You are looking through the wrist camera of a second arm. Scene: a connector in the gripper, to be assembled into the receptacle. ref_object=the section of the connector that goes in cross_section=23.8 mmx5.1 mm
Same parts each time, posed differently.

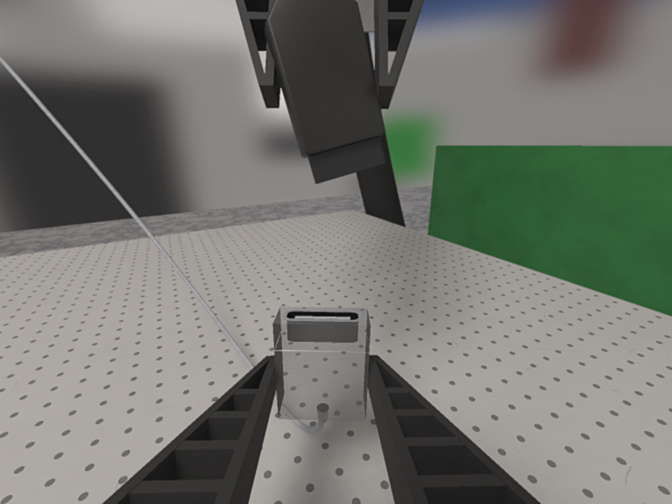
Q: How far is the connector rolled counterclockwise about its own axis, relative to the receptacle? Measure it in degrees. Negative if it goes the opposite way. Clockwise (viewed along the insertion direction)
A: 15

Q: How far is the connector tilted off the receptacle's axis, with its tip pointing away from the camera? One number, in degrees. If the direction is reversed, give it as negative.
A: -1

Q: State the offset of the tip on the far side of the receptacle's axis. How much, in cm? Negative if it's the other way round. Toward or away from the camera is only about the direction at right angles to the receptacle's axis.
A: 0.8
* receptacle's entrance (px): (322, 315)
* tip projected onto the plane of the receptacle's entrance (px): (347, 305)
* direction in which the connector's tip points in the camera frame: [0.27, 0.92, 0.28]
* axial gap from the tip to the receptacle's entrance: 4.7 cm

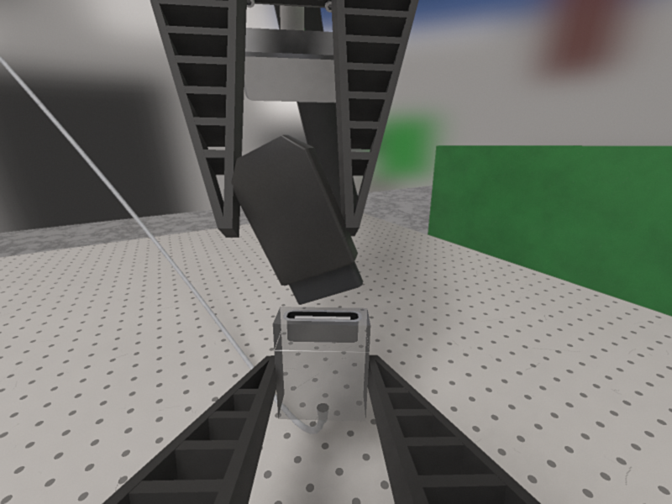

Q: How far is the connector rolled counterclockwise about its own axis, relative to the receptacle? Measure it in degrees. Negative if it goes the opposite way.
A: -12

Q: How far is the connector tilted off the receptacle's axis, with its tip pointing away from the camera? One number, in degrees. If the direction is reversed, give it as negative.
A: -1

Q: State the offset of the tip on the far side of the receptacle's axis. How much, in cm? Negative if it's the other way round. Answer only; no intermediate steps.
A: 0.0
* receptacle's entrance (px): (322, 315)
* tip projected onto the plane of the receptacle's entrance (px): (330, 315)
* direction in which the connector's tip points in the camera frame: [0.39, 0.88, 0.27]
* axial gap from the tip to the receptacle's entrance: 0.8 cm

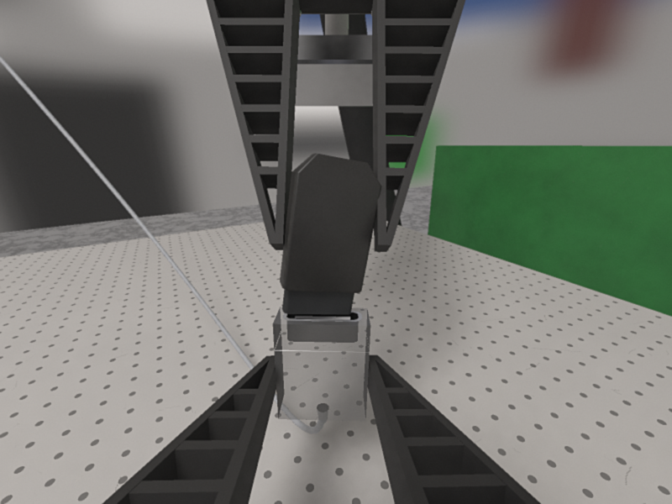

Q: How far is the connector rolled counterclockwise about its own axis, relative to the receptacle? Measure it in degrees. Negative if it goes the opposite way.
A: 18

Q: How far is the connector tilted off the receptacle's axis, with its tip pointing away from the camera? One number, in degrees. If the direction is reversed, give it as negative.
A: -2

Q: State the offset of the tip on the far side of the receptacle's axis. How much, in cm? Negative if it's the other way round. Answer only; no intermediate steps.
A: -0.1
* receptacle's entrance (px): (322, 315)
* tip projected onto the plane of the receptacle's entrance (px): (317, 316)
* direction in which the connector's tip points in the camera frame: [-0.15, 0.95, 0.27]
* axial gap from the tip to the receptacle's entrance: 0.2 cm

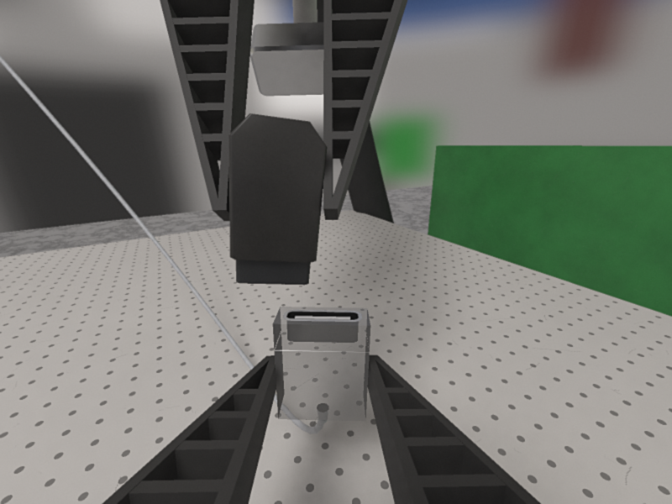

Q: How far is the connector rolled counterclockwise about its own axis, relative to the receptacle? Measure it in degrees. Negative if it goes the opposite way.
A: 12

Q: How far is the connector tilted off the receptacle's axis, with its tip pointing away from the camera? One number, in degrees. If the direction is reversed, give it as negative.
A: 3

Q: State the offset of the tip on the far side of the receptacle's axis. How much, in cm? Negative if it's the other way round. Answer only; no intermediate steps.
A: 0.3
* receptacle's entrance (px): (322, 315)
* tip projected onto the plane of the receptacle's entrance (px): (275, 313)
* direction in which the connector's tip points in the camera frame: [-0.11, 0.93, 0.35]
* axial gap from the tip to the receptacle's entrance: 1.2 cm

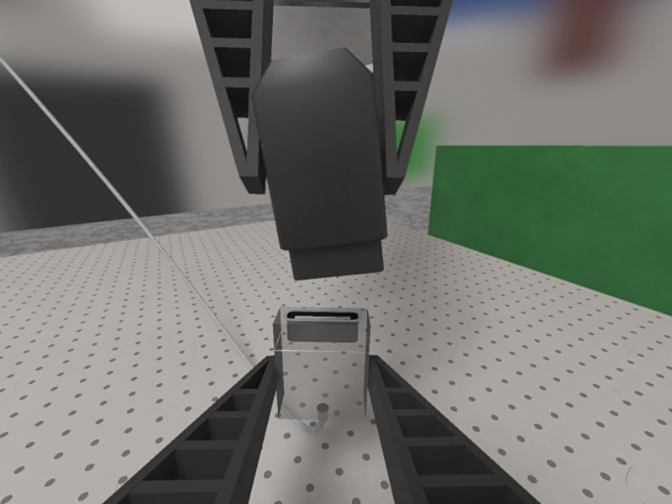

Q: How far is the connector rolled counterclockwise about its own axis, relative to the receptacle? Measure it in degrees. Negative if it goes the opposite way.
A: -3

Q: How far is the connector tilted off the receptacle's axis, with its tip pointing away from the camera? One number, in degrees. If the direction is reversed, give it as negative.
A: -1

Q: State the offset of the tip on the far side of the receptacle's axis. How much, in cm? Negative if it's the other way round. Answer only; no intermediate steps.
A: -1.9
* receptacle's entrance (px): (322, 315)
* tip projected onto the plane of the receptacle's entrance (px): (337, 345)
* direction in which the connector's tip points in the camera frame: [0.13, 0.95, 0.30]
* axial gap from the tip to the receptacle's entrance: 2.2 cm

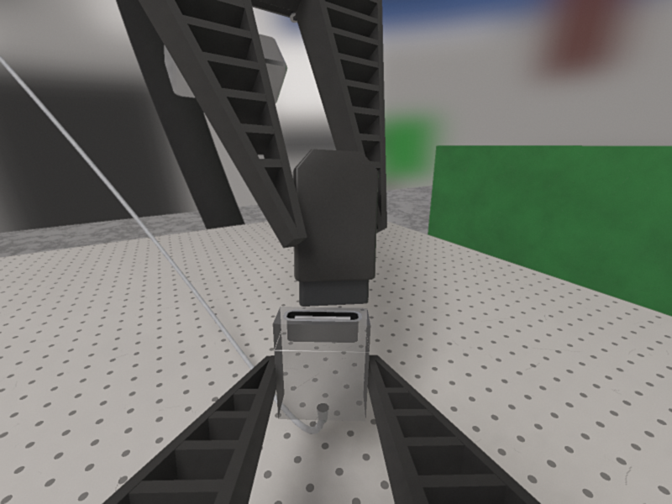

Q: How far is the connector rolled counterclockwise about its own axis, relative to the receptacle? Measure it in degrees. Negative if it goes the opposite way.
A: 12

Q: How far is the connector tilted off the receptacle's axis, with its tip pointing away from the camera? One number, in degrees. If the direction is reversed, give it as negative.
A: -9

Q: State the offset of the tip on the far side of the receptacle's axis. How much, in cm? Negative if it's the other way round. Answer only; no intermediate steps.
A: 0.1
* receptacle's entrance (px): (322, 315)
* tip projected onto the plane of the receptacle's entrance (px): (334, 314)
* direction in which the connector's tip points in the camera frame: [-0.01, 0.99, 0.15]
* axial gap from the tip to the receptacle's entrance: 0.4 cm

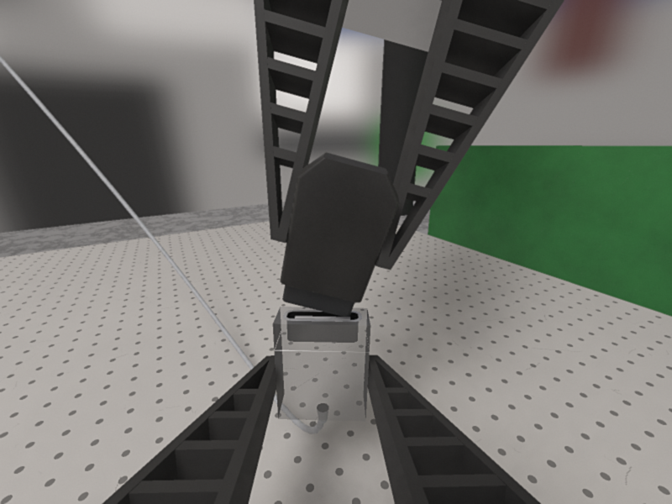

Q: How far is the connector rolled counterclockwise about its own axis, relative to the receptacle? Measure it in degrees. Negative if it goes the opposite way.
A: -3

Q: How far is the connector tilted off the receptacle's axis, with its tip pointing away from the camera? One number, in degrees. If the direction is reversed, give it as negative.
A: 19

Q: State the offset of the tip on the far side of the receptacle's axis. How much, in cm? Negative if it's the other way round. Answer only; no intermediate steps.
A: 0.1
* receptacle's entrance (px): (322, 315)
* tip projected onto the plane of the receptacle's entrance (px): (316, 314)
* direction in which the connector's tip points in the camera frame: [-0.23, 0.79, 0.57]
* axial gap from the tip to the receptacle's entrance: 0.3 cm

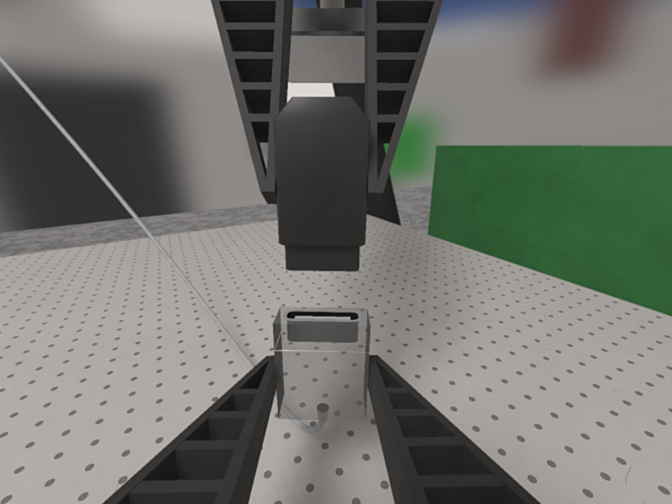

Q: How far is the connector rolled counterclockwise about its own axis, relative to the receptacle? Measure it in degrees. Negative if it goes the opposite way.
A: 0

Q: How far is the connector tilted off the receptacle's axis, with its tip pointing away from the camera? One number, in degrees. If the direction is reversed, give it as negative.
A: 0

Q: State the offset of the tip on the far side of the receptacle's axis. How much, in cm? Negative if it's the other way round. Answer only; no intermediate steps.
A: 0.0
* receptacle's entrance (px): (322, 315)
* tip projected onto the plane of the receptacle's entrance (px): (322, 315)
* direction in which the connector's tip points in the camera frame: [-0.01, 0.95, 0.31]
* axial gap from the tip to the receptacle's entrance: 1.7 cm
